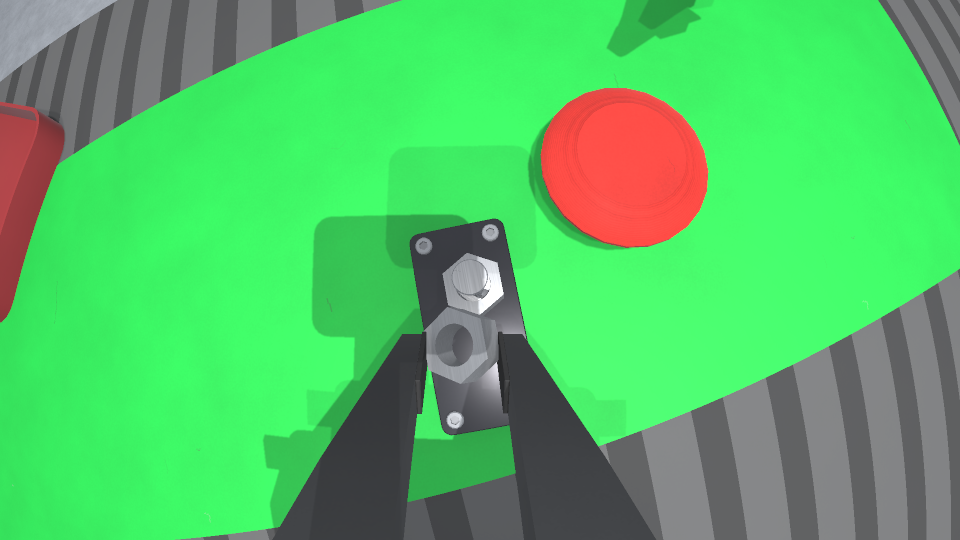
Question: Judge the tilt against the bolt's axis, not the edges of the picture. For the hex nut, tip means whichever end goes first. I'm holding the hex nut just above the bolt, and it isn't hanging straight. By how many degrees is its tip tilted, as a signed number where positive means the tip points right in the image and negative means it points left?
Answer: 22°
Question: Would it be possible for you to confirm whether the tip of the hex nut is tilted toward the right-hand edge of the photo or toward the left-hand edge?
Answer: It is tilted toward the right-hand edge.
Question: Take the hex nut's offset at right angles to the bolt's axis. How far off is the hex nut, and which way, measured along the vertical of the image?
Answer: 21.5 mm toward the bottom
